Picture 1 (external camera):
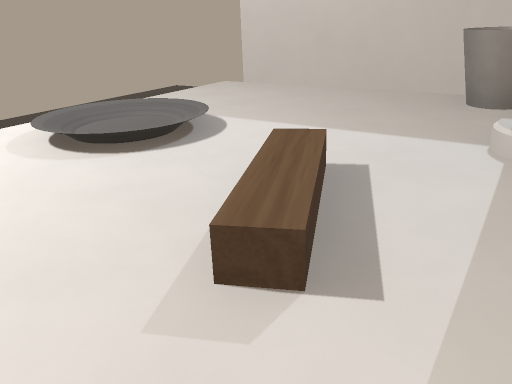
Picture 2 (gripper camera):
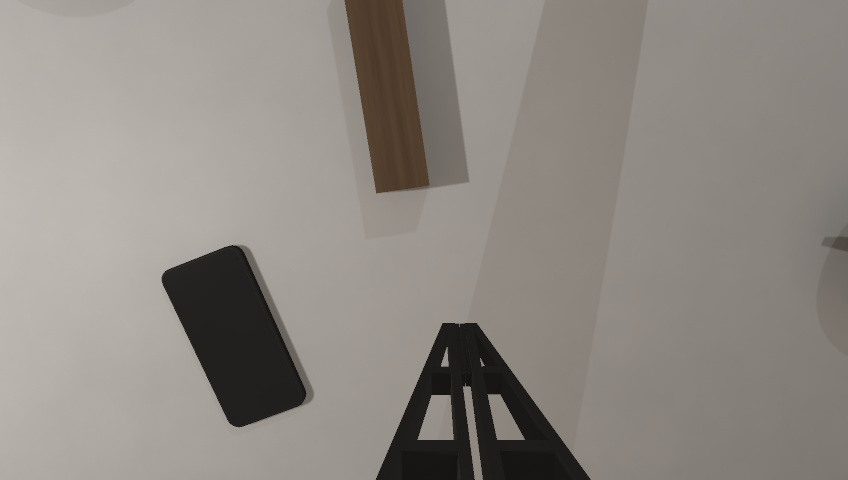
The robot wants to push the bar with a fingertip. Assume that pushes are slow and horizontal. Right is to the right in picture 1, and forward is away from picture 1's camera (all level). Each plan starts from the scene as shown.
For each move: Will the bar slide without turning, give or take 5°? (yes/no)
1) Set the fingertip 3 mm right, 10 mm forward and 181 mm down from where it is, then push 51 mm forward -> yes
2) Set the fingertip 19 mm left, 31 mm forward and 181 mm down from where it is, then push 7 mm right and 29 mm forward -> yes
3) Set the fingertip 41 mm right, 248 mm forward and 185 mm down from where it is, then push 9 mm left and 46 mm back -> yes
